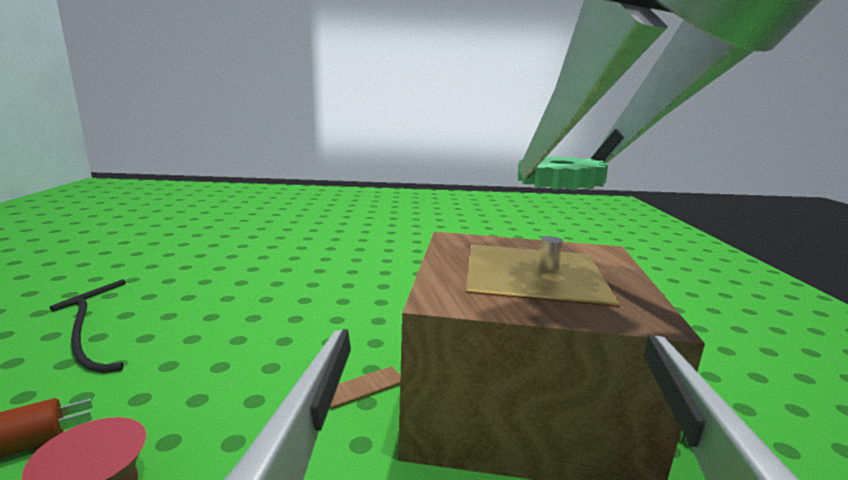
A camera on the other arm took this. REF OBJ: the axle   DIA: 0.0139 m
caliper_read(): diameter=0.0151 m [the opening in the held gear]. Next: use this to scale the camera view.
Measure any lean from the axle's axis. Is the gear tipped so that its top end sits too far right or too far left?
left
